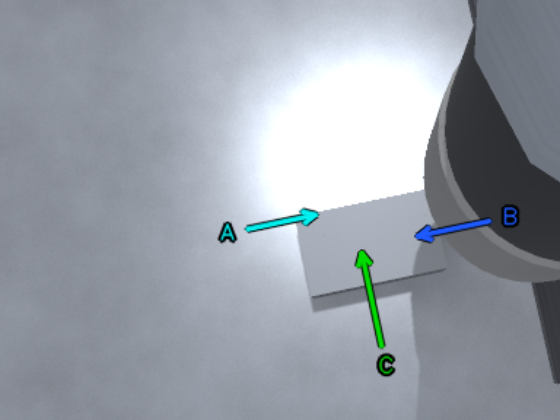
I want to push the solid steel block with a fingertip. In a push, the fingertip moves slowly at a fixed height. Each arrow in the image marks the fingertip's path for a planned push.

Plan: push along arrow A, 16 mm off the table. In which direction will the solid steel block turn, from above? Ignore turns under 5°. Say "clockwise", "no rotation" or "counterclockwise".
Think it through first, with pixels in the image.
The push goes from (248, 229) to (315, 214).
In the image, it goes mostly right.
The center of mass is at (370, 244).
The push's line passes above the center of mass.
Pushing right, above the center of mass, turns it clockwise.
Answer: clockwise
